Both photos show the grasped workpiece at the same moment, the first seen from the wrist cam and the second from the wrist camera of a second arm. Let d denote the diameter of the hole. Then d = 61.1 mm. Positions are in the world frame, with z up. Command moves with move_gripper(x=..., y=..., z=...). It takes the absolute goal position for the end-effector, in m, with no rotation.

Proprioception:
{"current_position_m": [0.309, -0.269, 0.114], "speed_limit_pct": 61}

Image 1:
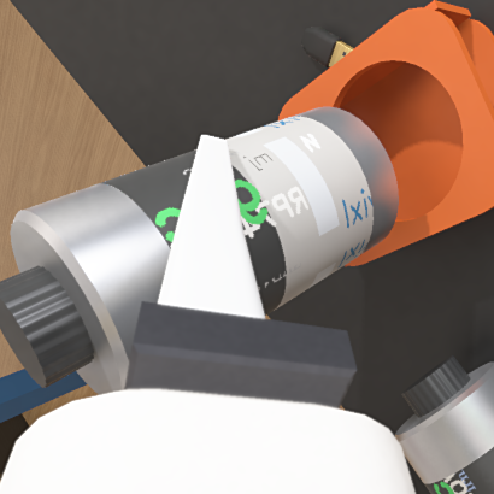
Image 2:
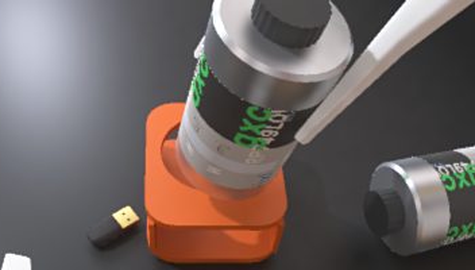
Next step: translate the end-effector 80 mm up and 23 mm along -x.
move_gripper(x=0.286, y=-0.269, z=0.194)
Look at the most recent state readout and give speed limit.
61%
